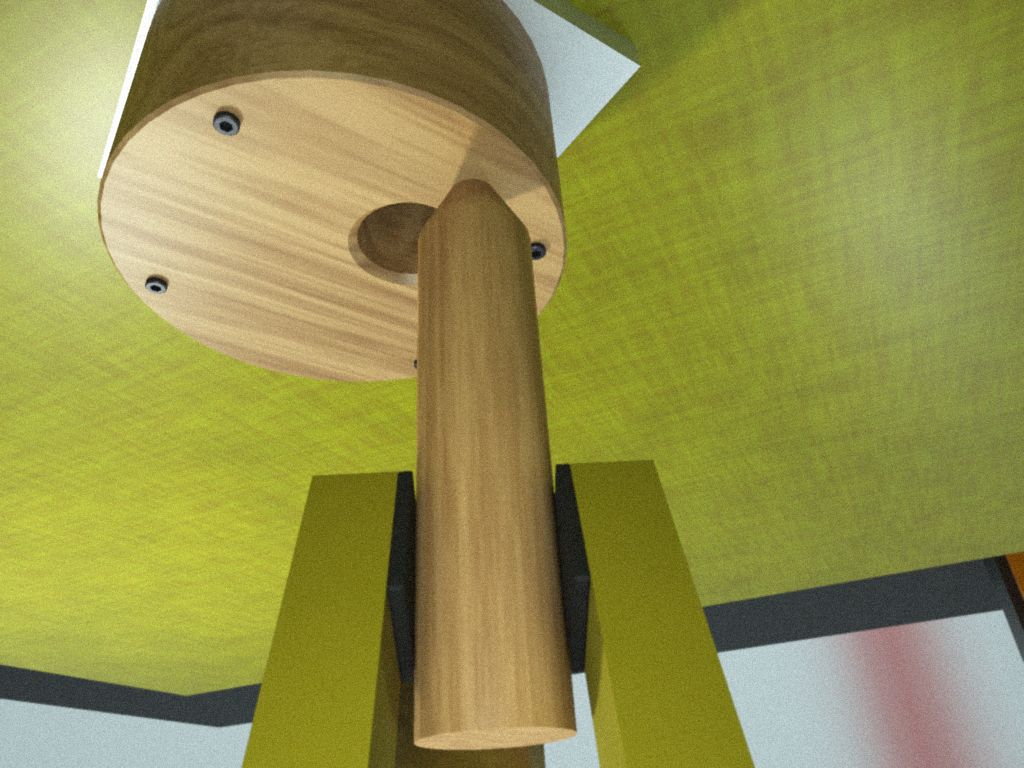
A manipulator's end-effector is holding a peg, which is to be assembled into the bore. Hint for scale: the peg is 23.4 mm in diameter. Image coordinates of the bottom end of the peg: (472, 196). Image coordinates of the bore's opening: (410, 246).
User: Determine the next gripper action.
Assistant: Move the peg 14.1 mm to the left and 16.6 mm further from the camera. Then push it straight in.
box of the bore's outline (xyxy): [356, 209, 462, 279]
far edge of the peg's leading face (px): (471, 212)
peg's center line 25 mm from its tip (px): (476, 286)
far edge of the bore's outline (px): (412, 280)
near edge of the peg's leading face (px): (472, 178)
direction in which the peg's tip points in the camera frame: [-0.06, -0.85, 0.53]
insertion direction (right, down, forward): [-0.06, -0.85, 0.53]
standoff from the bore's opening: 0.2 mm
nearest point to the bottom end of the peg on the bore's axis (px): (410, 247)
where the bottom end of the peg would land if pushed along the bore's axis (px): (472, 195)
